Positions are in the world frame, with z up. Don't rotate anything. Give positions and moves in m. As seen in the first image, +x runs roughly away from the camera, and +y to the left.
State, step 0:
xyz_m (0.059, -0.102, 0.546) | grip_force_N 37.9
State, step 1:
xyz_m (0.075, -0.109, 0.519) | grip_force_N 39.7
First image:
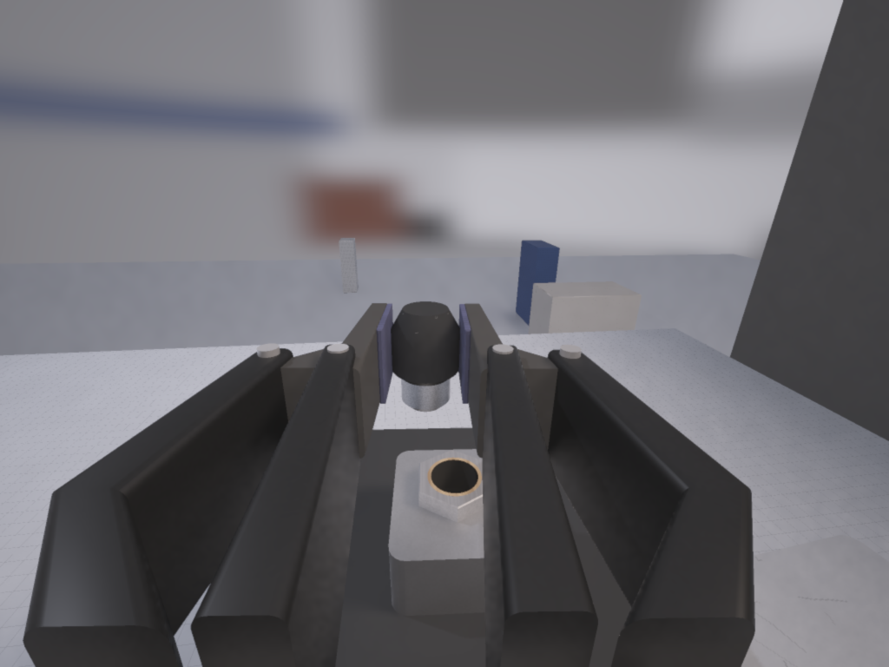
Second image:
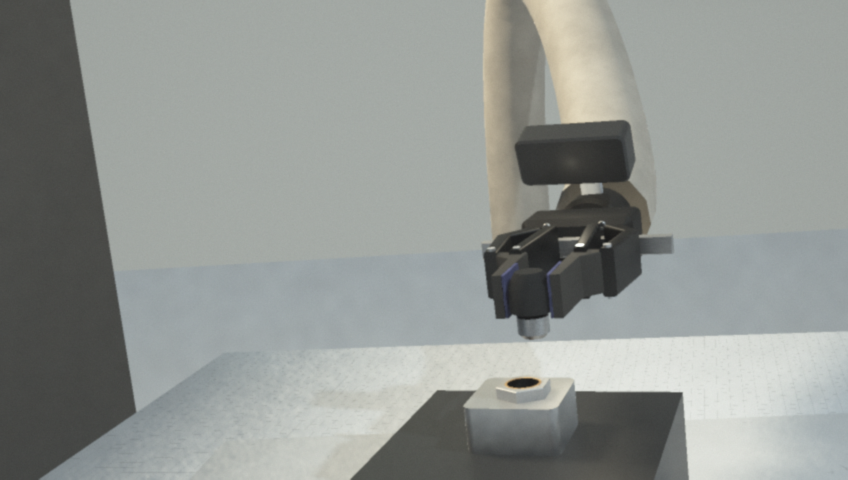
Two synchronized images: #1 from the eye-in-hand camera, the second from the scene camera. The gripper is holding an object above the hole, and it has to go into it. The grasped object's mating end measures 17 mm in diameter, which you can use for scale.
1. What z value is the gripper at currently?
0.519
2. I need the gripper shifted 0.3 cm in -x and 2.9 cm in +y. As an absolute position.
(0.072, -0.080, 0.519)
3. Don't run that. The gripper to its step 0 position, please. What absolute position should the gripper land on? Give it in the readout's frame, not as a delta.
(0.059, -0.102, 0.546)
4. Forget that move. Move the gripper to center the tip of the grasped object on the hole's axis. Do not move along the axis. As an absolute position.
(0.068, -0.119, 0.519)
